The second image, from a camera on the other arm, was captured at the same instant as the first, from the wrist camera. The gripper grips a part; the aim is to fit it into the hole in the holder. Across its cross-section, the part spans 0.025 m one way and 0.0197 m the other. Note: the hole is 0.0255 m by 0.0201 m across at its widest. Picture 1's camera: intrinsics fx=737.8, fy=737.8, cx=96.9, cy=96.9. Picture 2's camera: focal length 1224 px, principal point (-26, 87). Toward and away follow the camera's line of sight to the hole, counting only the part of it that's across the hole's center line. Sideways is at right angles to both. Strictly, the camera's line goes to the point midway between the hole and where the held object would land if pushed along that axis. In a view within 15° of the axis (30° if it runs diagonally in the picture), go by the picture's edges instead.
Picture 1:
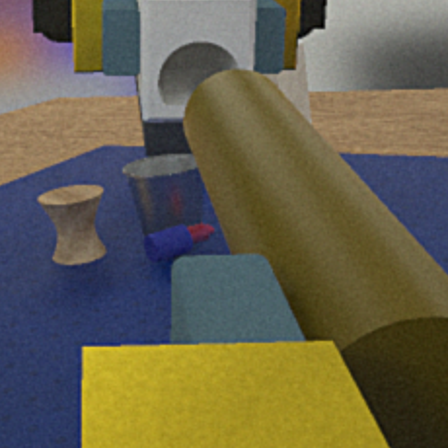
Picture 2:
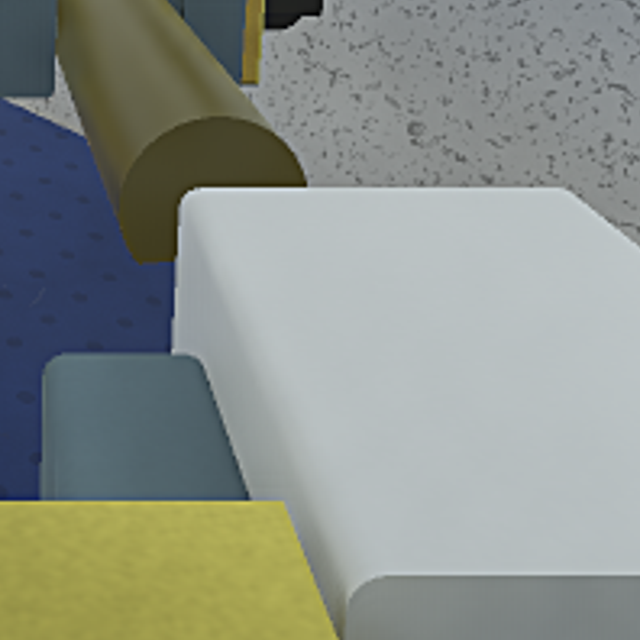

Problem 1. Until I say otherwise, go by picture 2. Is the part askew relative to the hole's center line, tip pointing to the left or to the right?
Right
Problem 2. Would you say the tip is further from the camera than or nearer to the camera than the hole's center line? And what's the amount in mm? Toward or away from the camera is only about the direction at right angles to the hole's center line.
Nearer, 5.4 mm
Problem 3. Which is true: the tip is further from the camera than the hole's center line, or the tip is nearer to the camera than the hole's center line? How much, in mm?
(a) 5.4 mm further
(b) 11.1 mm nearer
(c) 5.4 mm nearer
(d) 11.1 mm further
c
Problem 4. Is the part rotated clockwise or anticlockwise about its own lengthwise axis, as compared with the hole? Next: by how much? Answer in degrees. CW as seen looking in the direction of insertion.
Clockwise, 5°
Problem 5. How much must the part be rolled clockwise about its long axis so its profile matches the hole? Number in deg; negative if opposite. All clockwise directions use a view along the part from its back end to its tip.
-5
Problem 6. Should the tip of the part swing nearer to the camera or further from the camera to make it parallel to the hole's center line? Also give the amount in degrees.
Nearer, 1°
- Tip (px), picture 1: (235, 119)
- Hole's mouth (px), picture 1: (199, 82)
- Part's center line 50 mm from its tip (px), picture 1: (291, 210)
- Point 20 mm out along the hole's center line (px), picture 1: (207, 101)
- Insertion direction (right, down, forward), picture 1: [0.02, -0.29, 0.96]
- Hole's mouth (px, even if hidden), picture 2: (340, 453)
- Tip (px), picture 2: (213, 207)
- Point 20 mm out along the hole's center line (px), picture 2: (287, 348)
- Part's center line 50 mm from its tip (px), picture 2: (148, 94)
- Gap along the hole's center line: 49.2 mm
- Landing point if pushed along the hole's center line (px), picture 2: (313, 411)
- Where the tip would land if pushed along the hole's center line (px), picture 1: (209, 67)
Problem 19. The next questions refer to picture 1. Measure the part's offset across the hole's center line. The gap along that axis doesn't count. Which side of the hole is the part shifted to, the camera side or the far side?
The camera side, 2.9 mm.
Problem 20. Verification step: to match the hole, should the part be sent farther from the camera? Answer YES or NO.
YES
